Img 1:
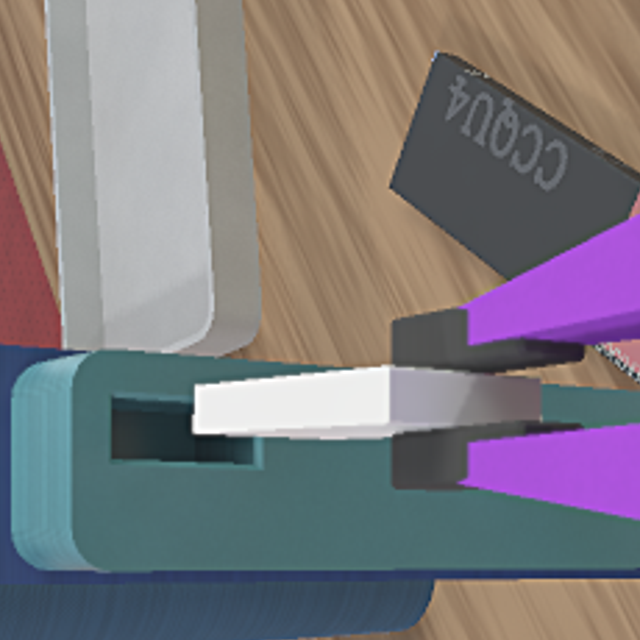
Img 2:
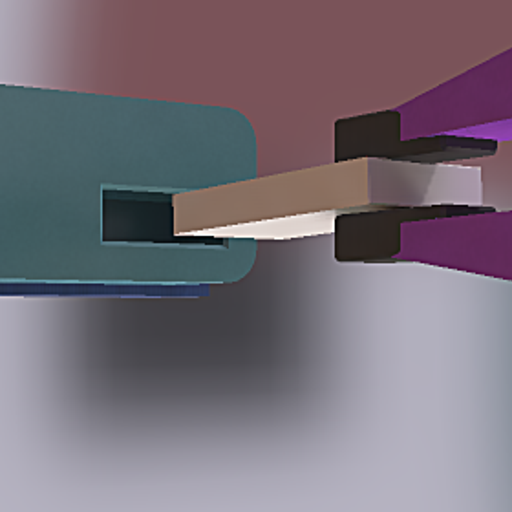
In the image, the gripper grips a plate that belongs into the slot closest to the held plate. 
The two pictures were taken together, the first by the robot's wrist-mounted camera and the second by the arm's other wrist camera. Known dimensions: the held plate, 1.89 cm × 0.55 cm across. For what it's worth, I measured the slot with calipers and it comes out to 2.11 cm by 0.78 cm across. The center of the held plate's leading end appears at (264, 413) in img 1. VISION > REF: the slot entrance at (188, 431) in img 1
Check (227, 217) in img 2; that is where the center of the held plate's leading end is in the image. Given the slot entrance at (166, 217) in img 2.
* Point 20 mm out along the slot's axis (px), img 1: (273, 421)
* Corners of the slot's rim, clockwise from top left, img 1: (114, 396), (257, 405), (257, 464), (114, 459)
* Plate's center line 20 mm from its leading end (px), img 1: (353, 407)
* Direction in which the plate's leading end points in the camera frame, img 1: [-0.53, -0.04, 0.85]
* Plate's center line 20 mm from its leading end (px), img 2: (316, 203)
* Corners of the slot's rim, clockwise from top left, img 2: (104, 188), (225, 195), (225, 245), (104, 240)
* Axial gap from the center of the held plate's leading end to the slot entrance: 0.018 m
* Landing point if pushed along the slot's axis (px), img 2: (165, 224)
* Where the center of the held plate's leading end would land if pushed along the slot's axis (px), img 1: (189, 423)
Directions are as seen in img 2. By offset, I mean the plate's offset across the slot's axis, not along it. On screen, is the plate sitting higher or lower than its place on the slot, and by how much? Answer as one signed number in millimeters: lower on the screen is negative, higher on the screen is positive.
-1 mm
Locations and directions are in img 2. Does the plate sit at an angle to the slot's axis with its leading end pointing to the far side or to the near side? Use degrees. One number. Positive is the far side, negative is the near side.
-3.7
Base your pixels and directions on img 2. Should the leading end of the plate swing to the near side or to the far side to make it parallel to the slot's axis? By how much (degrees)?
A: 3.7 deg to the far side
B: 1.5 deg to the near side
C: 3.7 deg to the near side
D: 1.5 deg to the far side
A
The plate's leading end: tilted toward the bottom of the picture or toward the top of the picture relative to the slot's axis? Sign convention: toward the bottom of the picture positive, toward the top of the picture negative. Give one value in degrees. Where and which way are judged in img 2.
1.8
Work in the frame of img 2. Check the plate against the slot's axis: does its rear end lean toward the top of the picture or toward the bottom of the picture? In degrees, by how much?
Up, 1.8 deg
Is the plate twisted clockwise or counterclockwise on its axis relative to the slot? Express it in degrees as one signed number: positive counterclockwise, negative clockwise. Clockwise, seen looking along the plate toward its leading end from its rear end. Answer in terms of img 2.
0.0
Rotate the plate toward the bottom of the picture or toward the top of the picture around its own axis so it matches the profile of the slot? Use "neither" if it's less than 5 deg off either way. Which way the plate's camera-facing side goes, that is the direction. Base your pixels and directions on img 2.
neither
